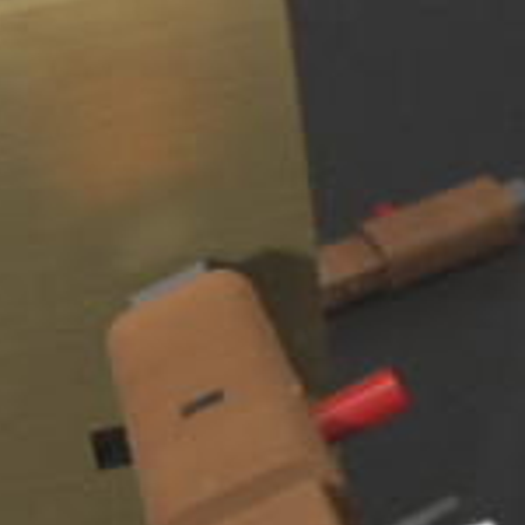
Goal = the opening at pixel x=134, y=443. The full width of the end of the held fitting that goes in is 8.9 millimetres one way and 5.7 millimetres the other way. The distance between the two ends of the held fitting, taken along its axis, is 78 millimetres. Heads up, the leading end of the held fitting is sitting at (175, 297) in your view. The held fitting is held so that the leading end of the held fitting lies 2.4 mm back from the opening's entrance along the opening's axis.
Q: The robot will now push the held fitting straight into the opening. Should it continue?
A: Not yet. Swing the held fitting's back end 6° away from the camera, pivoting on its leading end. Roll it 15° clockwise, as seen from its back end. Move the held fitting 8.7 mm left and 22.3 mm away from the camera. Then slide it straight in.

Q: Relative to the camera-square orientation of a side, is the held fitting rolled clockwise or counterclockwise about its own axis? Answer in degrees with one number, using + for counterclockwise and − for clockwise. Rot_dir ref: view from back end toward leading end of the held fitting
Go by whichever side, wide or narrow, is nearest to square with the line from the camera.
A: 8

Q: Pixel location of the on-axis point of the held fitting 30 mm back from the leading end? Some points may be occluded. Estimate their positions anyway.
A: (230, 454)

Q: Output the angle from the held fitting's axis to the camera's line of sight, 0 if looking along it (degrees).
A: 31°

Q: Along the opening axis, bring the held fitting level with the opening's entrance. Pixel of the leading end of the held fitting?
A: (172, 285)

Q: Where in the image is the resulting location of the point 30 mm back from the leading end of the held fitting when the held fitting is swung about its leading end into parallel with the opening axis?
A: (230, 480)
